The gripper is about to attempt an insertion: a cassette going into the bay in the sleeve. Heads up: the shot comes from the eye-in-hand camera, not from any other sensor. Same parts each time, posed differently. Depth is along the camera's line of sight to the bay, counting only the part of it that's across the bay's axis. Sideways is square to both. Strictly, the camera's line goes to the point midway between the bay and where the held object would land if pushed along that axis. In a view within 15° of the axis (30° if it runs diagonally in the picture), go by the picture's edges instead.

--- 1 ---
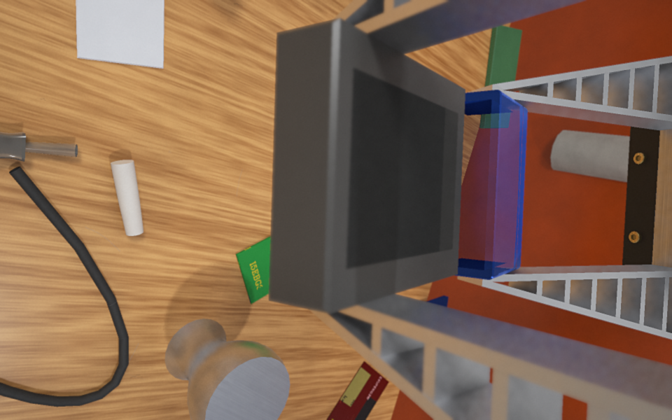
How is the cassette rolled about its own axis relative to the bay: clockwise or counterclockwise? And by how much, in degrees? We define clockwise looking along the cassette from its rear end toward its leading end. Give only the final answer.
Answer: 0.0°
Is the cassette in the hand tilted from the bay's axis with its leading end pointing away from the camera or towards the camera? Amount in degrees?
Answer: 0.0°
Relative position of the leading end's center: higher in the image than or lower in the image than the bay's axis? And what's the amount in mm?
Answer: 0.0 mm
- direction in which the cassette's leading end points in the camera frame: [0.58, 0.00, 0.81]

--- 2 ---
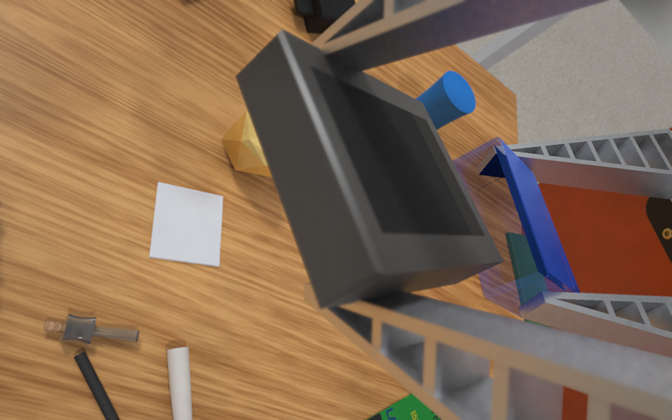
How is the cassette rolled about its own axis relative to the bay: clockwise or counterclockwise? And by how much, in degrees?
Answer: 3.7° counterclockwise
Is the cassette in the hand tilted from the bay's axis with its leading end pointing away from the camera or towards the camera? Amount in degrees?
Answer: 18.2° away
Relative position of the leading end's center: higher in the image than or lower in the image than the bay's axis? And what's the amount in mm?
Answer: 4.2 mm lower
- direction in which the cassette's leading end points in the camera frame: [0.59, 0.05, 0.80]

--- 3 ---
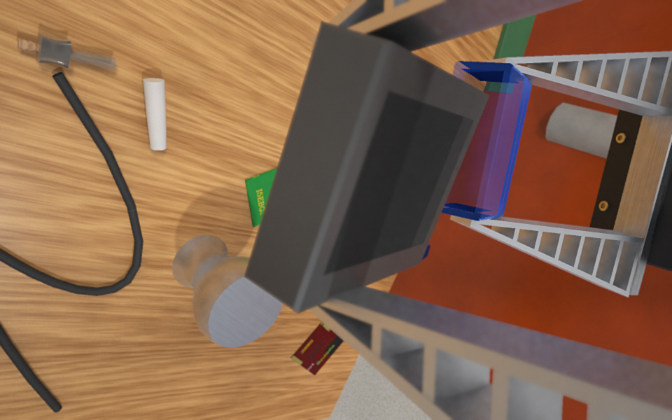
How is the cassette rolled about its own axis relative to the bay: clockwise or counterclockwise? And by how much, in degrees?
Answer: 11.9° clockwise
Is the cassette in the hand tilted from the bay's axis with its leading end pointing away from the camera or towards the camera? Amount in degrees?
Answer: 2.1° away
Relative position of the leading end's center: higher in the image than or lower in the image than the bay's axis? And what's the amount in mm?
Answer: 12.0 mm lower
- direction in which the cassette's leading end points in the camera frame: [0.53, -0.06, 0.84]

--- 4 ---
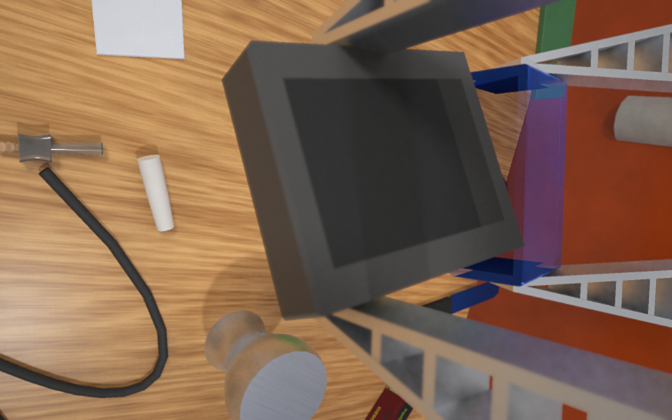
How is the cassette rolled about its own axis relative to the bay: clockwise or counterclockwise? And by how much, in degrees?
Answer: 17.7° counterclockwise
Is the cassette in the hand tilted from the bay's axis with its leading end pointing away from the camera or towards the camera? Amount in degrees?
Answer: 11.6° towards
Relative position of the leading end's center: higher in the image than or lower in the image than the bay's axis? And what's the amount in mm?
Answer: 5.1 mm higher
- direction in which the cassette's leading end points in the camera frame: [0.80, -0.16, 0.58]
